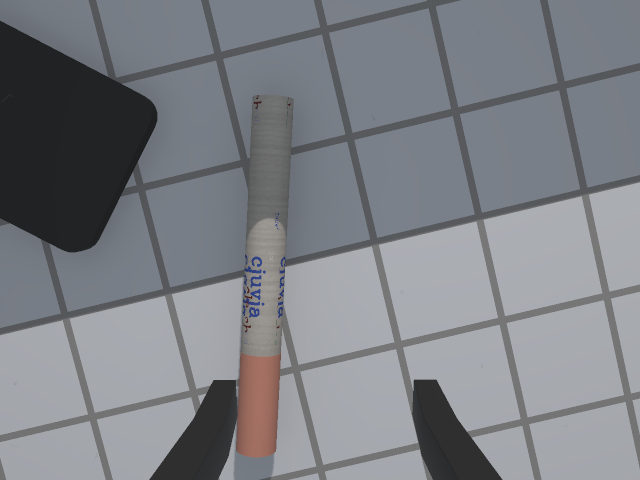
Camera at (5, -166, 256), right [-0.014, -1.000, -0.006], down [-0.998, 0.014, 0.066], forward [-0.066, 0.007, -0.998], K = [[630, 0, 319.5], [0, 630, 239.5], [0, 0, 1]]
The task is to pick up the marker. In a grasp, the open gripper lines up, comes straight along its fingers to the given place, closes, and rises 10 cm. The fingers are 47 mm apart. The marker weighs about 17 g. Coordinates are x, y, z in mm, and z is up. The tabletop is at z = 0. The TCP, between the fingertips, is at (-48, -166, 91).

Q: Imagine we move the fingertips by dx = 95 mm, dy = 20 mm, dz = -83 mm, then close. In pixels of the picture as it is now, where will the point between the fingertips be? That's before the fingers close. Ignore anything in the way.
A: (270, 92)

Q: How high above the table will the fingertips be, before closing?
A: 8 mm

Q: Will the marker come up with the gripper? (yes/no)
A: yes
